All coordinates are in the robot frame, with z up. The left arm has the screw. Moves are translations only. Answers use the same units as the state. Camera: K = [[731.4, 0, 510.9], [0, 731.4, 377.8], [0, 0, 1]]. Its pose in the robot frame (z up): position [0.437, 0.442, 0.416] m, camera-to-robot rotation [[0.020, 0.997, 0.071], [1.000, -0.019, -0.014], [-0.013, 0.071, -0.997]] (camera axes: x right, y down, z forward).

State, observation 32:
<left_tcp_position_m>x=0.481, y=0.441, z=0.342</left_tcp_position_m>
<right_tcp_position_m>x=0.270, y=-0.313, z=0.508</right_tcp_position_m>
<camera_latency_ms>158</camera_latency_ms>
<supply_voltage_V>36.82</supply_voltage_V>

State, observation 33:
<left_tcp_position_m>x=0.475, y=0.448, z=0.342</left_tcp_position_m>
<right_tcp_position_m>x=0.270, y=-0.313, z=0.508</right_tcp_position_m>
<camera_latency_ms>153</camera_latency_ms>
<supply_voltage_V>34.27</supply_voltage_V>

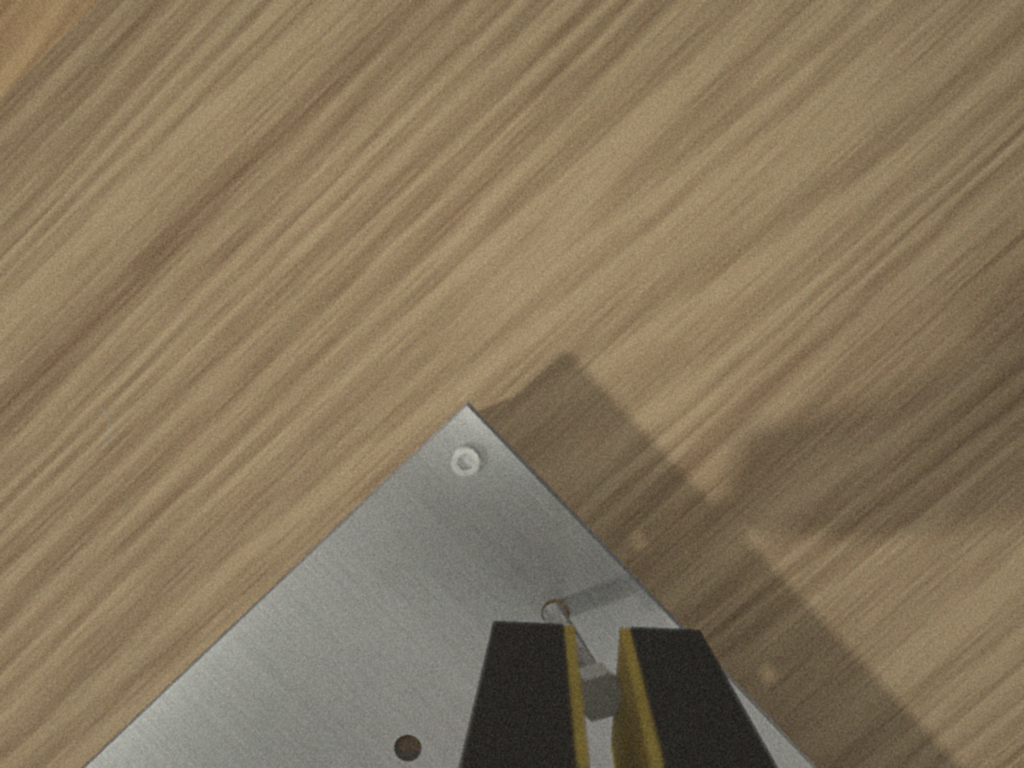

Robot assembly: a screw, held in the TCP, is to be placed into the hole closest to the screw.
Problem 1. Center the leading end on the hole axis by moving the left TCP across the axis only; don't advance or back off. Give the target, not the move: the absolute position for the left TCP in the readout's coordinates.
x=0.475, y=0.448, z=0.342

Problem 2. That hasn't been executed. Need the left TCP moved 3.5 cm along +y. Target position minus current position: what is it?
x=0.000, y=0.035, z=0.000
